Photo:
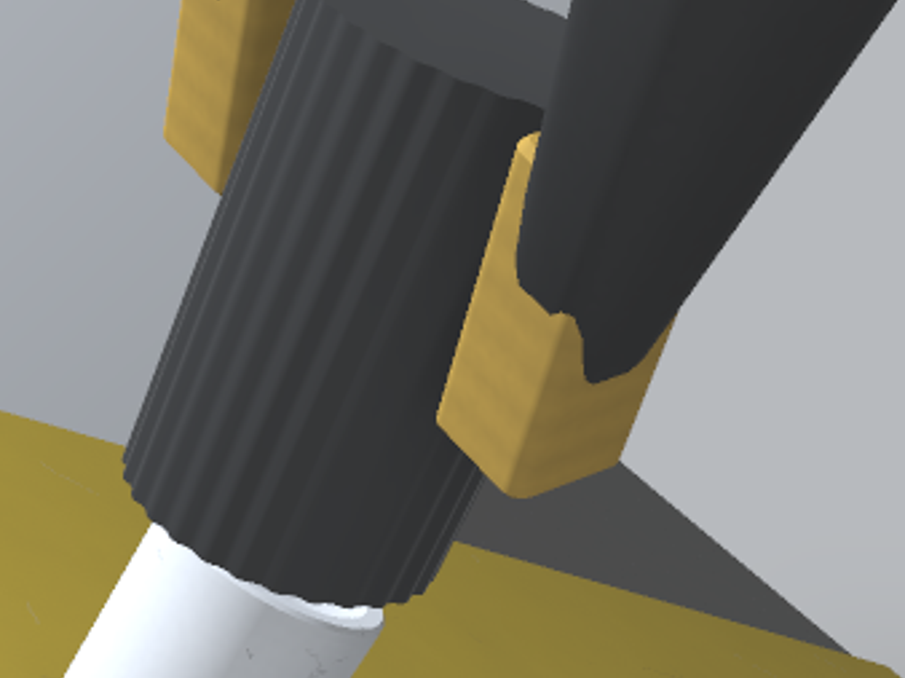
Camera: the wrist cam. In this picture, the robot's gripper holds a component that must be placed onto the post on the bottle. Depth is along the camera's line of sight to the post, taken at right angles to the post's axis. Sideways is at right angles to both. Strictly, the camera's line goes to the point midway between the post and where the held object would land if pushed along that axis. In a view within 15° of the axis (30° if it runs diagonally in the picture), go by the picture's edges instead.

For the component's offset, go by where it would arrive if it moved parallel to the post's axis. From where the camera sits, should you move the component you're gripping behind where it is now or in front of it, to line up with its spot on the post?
Behind
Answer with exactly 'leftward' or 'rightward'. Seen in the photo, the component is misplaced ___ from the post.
leftward
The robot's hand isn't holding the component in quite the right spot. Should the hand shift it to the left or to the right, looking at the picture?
It should shift it to the right.
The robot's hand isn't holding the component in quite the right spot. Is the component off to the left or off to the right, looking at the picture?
It's off to the left.
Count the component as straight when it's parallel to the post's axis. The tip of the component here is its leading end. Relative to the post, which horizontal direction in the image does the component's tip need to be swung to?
Left
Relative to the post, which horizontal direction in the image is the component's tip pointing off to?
Right
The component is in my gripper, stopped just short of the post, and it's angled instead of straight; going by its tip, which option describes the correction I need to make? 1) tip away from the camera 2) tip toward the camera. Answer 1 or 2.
2
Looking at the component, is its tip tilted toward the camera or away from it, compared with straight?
away
